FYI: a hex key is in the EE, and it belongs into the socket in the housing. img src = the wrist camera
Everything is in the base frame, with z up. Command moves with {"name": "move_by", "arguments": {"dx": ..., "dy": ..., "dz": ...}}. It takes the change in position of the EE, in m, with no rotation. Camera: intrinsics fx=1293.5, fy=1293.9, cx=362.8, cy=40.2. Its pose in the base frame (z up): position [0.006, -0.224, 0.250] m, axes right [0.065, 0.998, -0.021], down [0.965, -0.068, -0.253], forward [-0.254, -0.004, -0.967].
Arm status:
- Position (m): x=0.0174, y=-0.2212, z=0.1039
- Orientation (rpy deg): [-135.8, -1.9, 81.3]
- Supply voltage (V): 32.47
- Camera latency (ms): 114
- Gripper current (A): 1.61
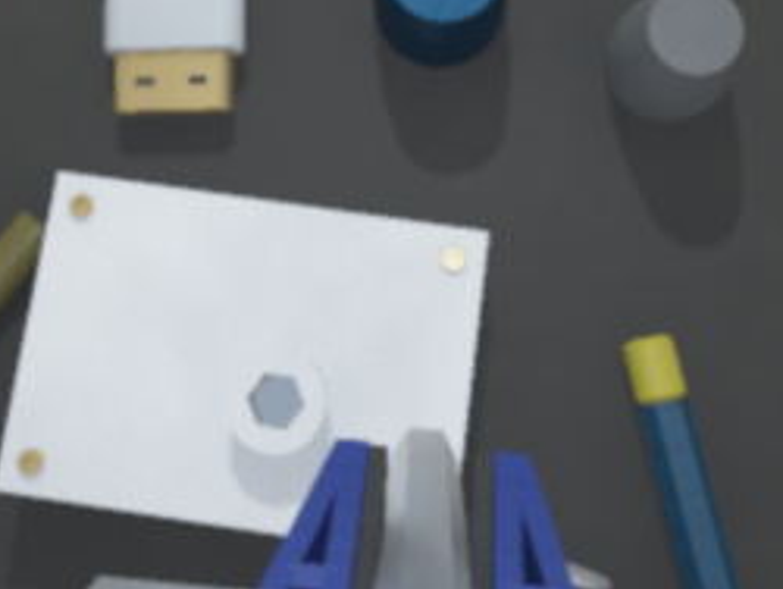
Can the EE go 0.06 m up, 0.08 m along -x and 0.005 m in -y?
{"name": "move_by", "arguments": {"dx": -0.0800, "dy": -0.0050, "dz": 0.0600}}
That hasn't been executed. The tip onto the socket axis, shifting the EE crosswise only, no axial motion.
{"name": "move_by", "arguments": {"dx": -0.0084, "dy": -0.0233, "dz": 0.0000}}
